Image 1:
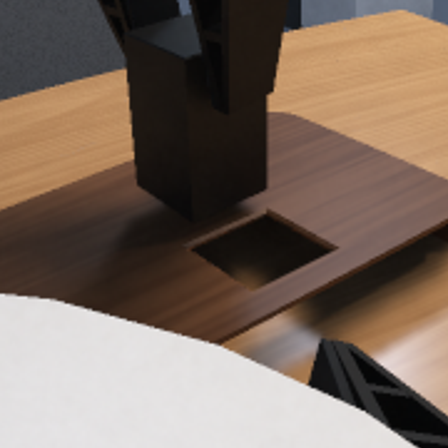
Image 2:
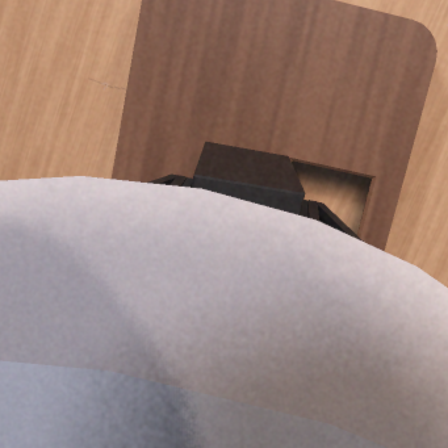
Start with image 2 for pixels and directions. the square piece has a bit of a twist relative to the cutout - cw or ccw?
ccw
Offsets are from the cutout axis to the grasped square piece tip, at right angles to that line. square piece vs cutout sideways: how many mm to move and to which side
25 mm, right
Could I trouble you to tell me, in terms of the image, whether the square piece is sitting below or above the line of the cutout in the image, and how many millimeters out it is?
Above, 8 mm
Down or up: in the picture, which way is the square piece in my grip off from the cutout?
up
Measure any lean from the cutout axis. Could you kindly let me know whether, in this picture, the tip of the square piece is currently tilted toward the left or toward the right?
The tip is tilted toward the left.
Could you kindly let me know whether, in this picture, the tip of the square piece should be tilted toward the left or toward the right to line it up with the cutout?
The tip should be tilted toward the right.
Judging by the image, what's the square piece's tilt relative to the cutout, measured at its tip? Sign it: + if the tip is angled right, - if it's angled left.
-4°
